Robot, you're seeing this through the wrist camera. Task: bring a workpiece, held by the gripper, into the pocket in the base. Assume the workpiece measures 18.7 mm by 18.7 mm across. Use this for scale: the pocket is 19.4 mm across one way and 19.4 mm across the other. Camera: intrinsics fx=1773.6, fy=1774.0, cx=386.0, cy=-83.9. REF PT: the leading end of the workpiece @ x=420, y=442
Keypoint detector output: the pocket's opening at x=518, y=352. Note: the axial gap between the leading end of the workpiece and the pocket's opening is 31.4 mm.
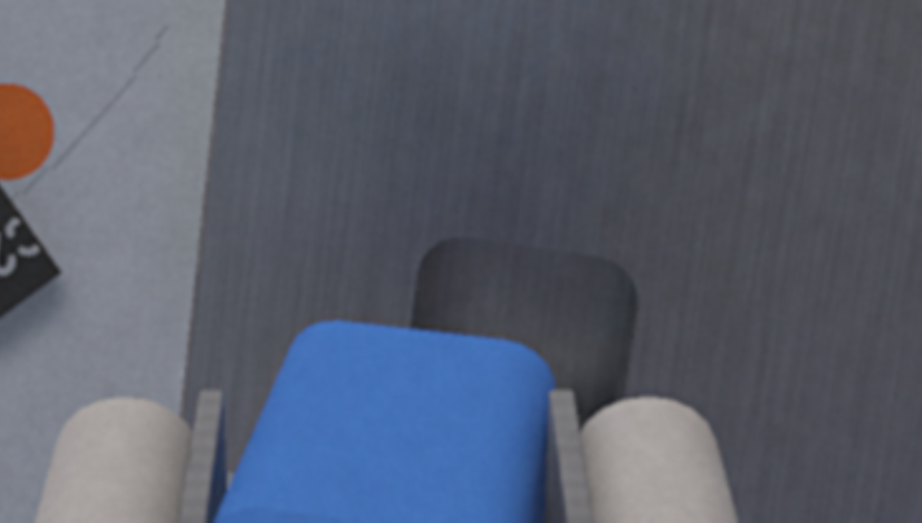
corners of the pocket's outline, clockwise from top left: x=422, y=230, x=644, y=263, x=613, y=474, x=395, y=438
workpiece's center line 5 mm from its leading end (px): x=407, y=485
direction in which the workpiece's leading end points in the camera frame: [0.19, -0.31, 0.93]
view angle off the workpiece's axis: 36°
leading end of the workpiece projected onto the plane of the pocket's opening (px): x=452, y=290

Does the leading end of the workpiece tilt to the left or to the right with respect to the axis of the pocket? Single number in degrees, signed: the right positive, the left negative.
3

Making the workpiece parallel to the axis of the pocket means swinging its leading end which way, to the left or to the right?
left

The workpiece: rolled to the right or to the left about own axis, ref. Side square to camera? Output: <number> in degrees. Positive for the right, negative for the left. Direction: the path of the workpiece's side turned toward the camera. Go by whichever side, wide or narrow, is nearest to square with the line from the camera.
-12

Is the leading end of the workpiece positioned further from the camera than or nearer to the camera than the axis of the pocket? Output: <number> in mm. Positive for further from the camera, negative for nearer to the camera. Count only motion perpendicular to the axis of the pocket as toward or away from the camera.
-4.6

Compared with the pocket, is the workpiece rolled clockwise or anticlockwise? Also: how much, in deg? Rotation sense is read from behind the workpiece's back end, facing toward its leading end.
4° anticlockwise

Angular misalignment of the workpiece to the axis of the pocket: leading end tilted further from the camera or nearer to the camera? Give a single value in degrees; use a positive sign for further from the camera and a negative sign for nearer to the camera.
-11
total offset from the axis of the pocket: 7.9 mm
